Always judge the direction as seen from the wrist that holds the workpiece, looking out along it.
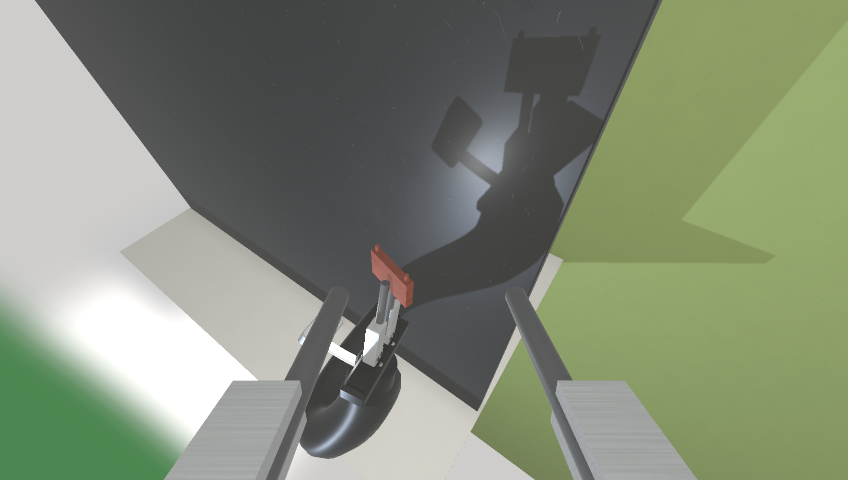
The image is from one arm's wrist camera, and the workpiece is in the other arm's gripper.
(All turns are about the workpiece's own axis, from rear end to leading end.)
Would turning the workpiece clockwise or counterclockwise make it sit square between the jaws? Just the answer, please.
clockwise
